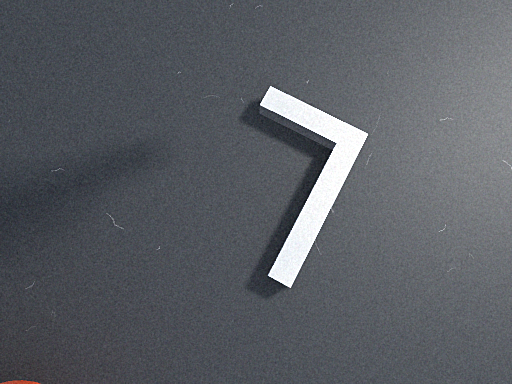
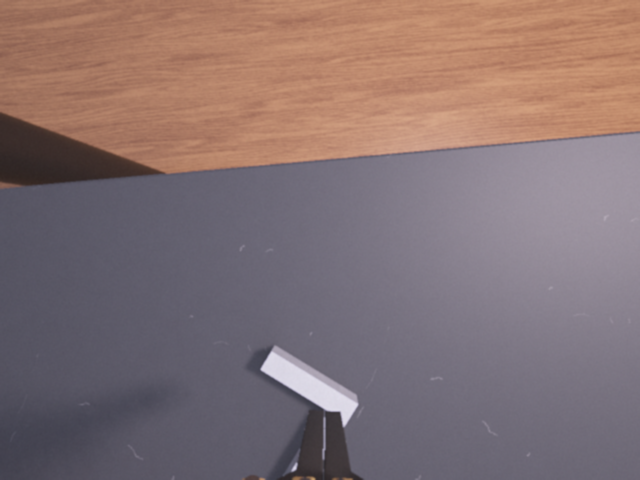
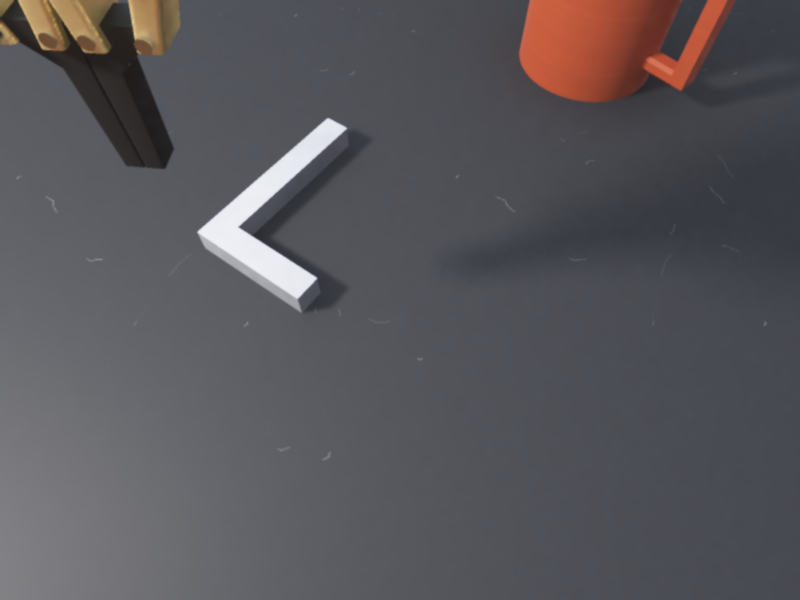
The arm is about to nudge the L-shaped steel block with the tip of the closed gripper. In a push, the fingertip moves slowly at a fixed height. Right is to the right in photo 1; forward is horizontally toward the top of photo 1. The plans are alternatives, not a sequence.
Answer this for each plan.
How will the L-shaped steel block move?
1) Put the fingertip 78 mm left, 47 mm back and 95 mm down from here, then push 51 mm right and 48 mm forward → It slides, and turns clockwise by about 25° (seen from above).
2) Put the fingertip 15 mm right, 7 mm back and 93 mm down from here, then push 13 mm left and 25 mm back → It slides along with almost no turn.
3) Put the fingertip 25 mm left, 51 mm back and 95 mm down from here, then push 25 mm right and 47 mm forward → It slides, and turns clockwise by about 10° (seen from above).
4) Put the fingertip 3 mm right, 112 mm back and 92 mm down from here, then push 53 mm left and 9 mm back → It slides, and turns clockwise by about 15° (seen from above).
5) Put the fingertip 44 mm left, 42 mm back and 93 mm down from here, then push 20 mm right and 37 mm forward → It slides, and turns clockwise by about 20° (seen from above).
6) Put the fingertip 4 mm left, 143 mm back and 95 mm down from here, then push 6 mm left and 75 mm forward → It slides, and turns clockwise by about 20° (seen from above).
